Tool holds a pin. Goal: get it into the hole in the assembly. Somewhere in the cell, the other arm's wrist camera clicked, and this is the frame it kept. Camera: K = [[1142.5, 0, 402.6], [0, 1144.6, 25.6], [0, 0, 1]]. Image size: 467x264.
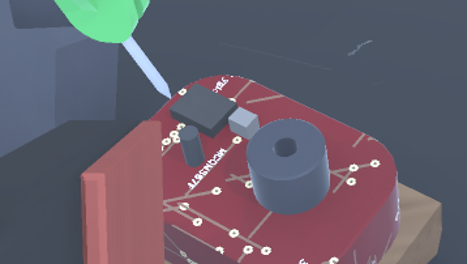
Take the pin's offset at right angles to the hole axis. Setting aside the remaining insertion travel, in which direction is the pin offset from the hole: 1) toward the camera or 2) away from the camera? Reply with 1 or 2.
2
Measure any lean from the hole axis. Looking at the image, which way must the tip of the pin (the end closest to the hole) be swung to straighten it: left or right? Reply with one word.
left
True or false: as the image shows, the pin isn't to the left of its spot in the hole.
False
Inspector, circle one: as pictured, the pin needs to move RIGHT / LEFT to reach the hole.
Right
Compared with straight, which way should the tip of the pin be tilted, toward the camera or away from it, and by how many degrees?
Away from the camera, 8°
